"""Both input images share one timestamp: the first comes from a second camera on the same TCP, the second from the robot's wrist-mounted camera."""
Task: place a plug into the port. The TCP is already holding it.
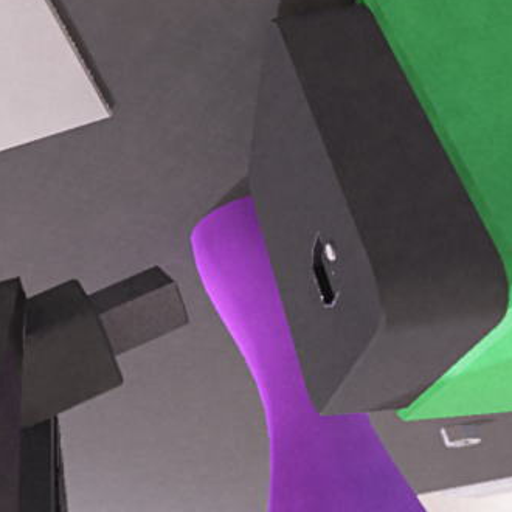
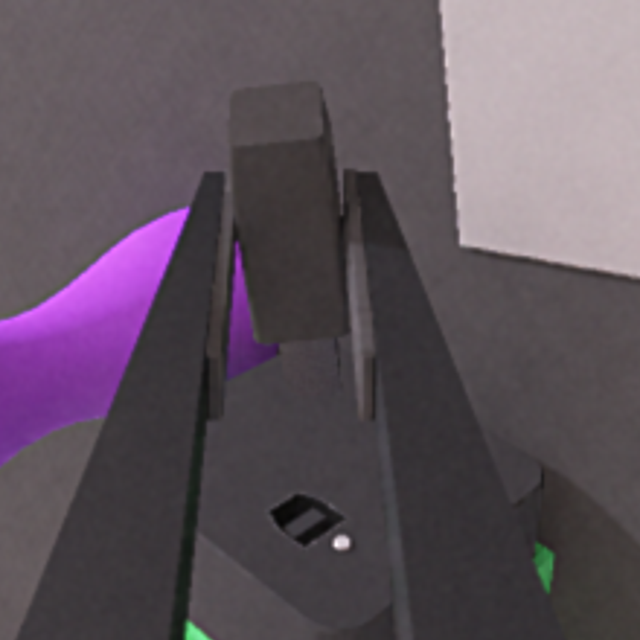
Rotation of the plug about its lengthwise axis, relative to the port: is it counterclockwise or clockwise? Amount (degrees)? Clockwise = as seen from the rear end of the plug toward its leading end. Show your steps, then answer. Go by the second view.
Across its leading end, its midline runs from (286, 376) to (340, 370)
Matched to the port, that would run from (293, 361) to (333, 386)
So it's rolled about 43° counterclockwise
So: 43° counterclockwise
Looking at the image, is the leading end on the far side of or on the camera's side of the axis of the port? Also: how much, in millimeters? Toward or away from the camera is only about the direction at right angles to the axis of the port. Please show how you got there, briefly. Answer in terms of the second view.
The second view: leading end at (313, 373), port at (304, 517)
The first view: leading end at (174, 294), port at (323, 273)
Let g be the gap along the axis, d the offset away from the second view's camera, and s the offset to the right in the second view
s ≈ -0.7 mm
In the second view it looks 17.0 mm out along the axis: 0.8 g + 0.6 d = 17.0
In the first view it looks 20.4 mm out along the axis: 0.96 g + 0.23 d - 0.12 s = 20.4
Solving: g = 21.1 mm, d = 0.2 mm
So: 0.2 mm to the far side
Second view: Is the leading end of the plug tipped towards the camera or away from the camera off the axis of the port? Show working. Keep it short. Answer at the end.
If it were straight, the plug would be seen about 59° from end-on
It's seen about 45° from end-on
Its rear end leans 59 - 45 = 14° towards the camera, so its leading end points away from the camera
So: Away
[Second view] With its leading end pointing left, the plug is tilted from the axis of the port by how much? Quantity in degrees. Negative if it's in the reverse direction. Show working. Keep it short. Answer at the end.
Leading end at (313, 373)
30 mm back along its center line: (286, 191)
If it were straight, that would be at (334, 161)
The difference has a component of 43.4 px left
At about 7.85 px/mm, that's 43.4 / 7.85 = 5.5 mm
Its rear end leans asin(5.5 / 30) = 11° that way, so its leading end points right
So: -11
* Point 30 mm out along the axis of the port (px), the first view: (112, 298)
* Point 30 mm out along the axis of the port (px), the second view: (325, 312)
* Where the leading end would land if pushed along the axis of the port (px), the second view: (299, 514)
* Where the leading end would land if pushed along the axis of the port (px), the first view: (322, 277)
